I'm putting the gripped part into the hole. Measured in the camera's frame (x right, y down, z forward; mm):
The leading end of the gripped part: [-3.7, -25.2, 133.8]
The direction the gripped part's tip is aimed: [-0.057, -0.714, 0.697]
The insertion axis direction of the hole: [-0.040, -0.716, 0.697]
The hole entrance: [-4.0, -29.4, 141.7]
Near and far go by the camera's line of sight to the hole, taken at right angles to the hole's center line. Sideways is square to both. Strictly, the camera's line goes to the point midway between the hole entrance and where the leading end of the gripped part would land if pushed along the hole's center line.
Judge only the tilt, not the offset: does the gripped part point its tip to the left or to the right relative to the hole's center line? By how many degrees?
1° left
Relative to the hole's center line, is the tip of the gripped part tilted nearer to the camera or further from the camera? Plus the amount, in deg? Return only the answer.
0°
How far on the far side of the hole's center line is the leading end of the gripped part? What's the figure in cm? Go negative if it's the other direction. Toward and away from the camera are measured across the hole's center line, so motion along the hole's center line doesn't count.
-0.3
